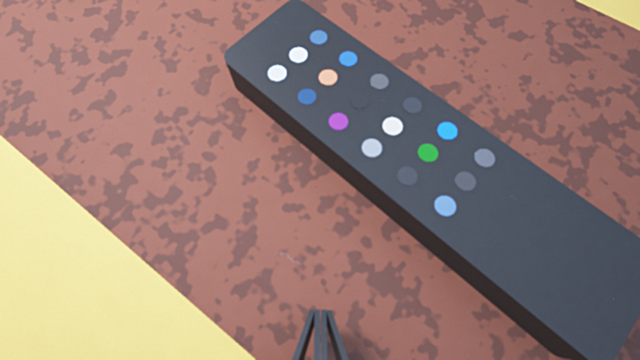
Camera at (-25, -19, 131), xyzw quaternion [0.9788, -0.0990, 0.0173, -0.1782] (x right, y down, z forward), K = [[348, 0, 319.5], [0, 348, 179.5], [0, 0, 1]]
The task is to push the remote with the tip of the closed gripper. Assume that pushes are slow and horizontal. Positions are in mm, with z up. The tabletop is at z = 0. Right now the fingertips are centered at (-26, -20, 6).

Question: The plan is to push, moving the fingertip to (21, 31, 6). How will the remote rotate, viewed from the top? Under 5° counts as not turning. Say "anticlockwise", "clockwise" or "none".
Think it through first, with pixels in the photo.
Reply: The push goes from (320, 316) to (410, 152).
In the photo, it goes mostly up.
The center of mass is at (412, 156).
The push's line passes through the center of mass.
Pushing up, through the center of mass, slides it with almost no turn.
Answer: none
